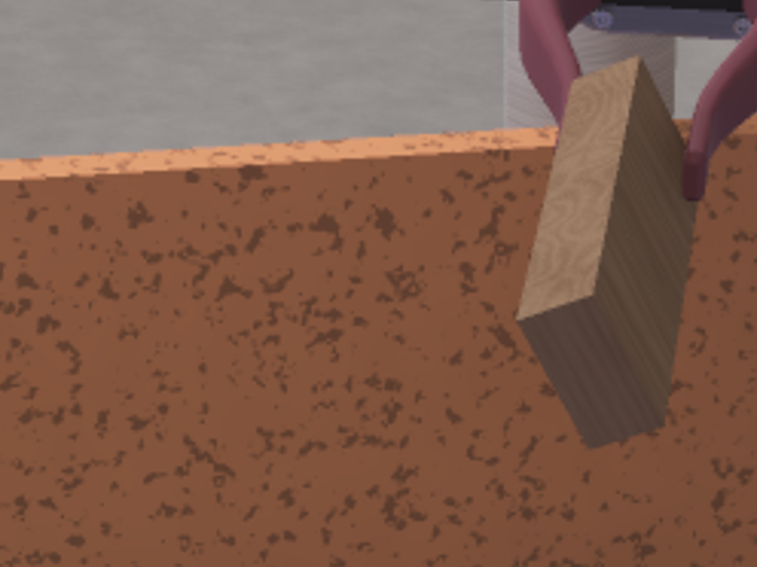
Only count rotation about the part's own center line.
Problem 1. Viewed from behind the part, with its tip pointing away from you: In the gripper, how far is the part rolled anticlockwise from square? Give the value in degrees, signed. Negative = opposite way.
-26
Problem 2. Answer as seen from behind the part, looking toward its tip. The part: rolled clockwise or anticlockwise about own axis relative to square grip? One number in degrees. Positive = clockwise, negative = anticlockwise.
26
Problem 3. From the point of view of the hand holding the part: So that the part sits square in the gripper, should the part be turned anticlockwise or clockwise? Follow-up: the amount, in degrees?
anticlockwise, 26 degrees
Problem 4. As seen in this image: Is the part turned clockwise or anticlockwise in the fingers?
anticlockwise
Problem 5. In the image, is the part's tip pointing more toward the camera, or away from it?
toward
